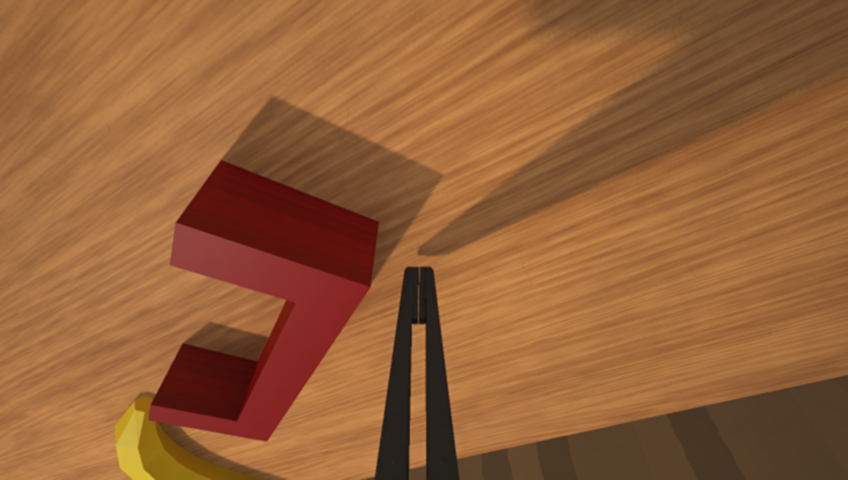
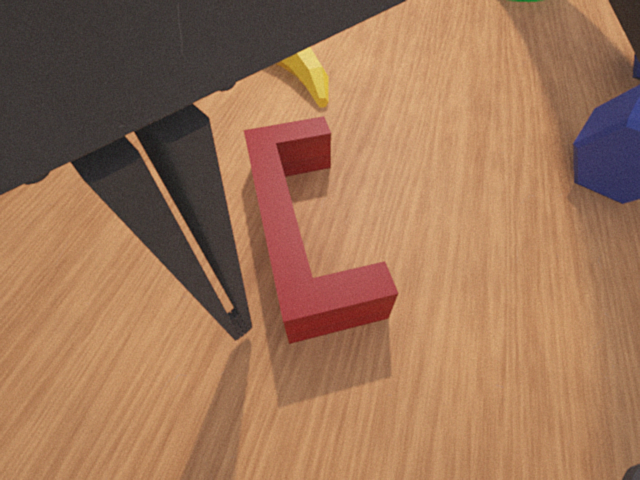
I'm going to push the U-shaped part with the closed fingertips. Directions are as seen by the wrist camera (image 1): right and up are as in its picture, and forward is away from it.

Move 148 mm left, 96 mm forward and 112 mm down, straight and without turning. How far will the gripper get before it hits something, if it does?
About 45 mm

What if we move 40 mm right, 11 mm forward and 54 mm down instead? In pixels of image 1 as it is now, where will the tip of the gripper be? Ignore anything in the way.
(524, 406)

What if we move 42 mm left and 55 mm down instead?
(300, 424)
